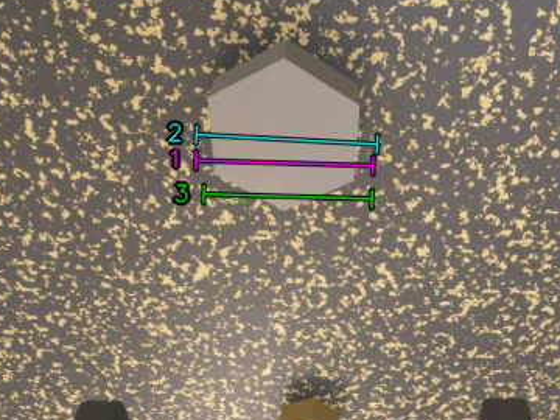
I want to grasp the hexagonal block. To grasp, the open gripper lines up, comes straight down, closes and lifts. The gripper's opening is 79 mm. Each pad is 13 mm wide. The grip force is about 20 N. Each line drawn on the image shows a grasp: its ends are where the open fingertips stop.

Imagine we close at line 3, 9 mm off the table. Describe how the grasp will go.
A finger catches its edge, and pushes it aside.
